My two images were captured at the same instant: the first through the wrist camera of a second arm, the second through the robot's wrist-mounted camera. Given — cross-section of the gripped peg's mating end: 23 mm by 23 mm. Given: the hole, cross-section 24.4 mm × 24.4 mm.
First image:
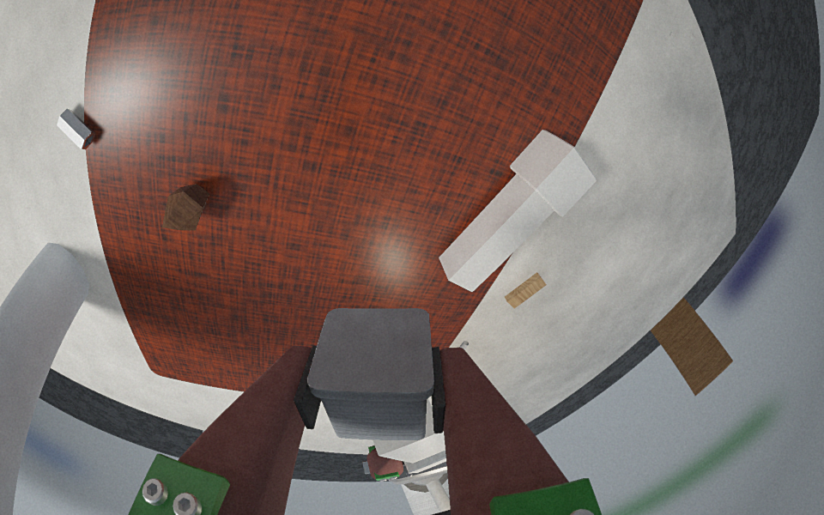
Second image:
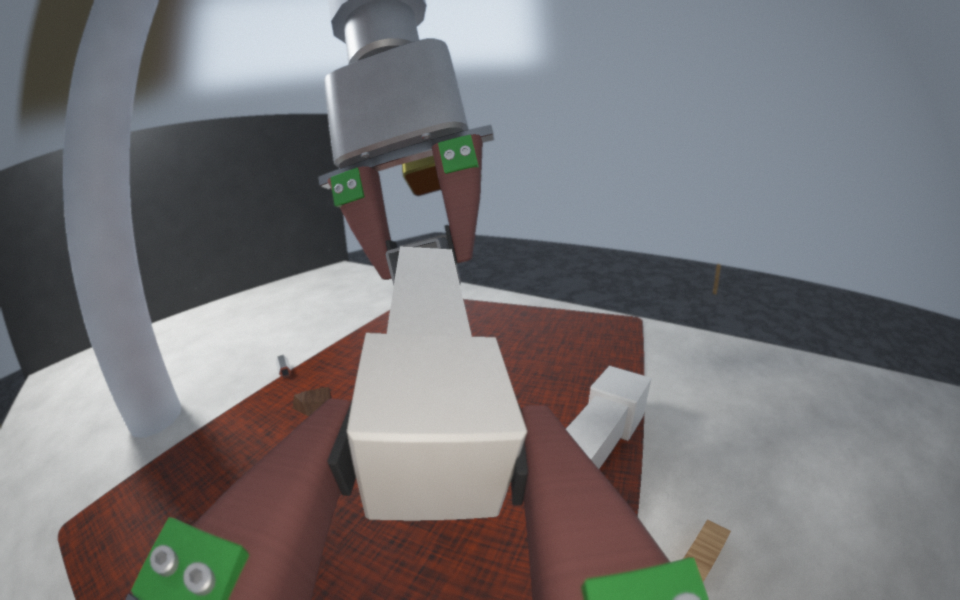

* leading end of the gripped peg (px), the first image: (398, 413)
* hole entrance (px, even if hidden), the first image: (382, 403)
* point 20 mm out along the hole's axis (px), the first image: (386, 431)
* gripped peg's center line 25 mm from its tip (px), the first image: (409, 424)
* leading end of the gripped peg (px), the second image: (424, 271)
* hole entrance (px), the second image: (417, 272)
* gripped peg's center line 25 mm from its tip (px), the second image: (424, 296)
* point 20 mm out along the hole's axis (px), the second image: (406, 277)
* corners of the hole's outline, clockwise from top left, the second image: (388, 253), (436, 241), (448, 291), (400, 302)
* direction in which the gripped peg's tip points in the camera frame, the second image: [-0.16, -0.47, 0.87]
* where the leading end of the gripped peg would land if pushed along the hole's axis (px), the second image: (427, 270)
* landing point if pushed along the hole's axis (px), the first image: (397, 403)
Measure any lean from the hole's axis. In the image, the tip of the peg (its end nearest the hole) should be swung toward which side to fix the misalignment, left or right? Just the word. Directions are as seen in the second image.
right
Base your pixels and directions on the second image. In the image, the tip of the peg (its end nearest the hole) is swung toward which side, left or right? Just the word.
left
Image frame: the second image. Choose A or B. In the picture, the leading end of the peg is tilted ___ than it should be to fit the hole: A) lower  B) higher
B
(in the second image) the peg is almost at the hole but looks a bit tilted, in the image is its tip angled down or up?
its tip is angled up.
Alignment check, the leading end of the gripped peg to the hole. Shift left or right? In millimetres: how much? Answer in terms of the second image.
5 mm left
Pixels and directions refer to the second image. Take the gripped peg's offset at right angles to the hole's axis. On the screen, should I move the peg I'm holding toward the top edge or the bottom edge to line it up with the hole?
bottom
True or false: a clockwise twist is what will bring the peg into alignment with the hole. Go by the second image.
False
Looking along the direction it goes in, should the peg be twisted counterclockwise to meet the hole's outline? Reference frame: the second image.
Yes.
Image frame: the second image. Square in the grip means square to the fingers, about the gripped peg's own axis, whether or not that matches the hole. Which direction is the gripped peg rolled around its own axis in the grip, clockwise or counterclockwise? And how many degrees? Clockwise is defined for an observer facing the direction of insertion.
7 deg clockwise
